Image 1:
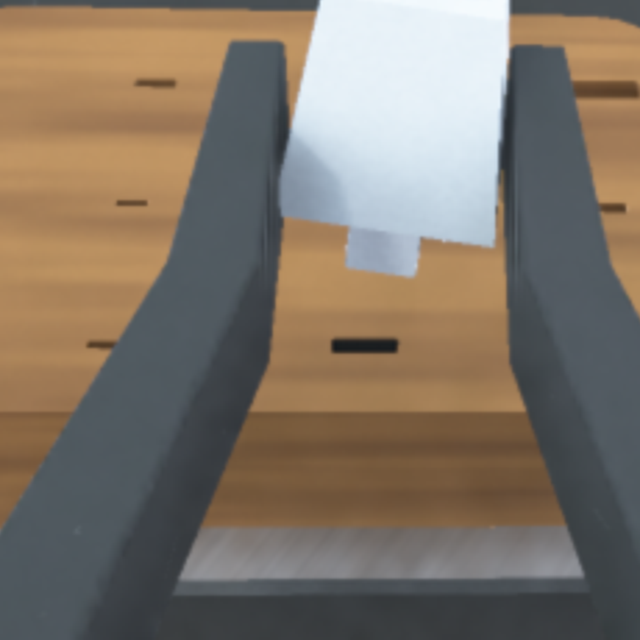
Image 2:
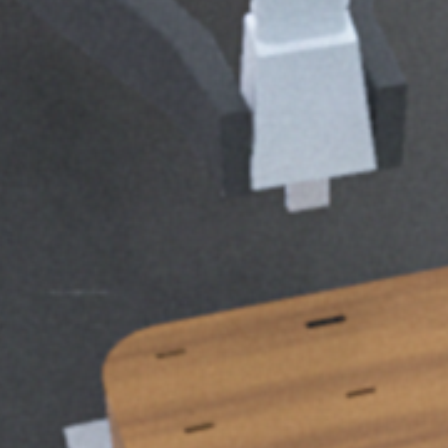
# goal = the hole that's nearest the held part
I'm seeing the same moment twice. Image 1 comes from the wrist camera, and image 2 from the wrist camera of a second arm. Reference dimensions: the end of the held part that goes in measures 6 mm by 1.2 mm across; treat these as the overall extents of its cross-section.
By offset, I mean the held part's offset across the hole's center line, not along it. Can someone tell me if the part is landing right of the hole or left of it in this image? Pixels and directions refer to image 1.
It's landing right of it.
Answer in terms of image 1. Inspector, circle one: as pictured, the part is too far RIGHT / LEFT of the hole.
Right
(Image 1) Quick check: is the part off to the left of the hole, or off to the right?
It's off to the right.
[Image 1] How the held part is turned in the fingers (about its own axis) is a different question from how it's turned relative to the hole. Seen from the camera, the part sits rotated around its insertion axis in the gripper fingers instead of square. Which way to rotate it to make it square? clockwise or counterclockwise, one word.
counterclockwise
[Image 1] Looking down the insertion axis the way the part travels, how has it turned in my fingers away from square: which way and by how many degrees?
Clockwise, 6 degrees
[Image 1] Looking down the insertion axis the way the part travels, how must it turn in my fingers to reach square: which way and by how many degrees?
Counterclockwise, 6 degrees
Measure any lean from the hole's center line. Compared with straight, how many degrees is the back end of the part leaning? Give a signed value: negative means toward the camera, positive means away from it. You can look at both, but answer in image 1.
+7°
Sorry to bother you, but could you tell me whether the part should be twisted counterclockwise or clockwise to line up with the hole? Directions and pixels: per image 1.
Counterclockwise
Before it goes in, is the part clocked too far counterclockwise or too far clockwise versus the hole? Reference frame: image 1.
clockwise
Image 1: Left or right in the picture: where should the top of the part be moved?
Left
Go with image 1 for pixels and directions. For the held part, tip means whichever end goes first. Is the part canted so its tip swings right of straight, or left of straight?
Left
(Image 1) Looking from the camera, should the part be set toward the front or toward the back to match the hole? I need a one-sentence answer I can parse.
It should be set toward the back.
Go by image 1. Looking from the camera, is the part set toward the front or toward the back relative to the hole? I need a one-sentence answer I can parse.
It is set toward the front.
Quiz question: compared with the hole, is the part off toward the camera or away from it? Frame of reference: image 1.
Toward it
